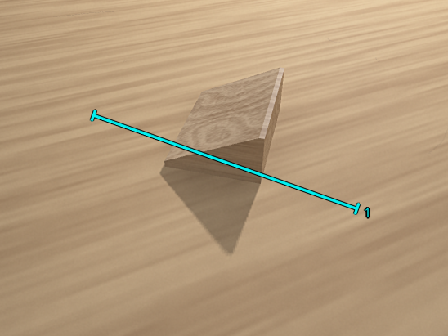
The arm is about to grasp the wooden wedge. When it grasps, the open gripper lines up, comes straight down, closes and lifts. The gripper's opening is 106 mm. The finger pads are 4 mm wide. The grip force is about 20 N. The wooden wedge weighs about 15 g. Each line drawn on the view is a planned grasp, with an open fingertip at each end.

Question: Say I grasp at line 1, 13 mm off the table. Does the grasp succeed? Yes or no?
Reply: No
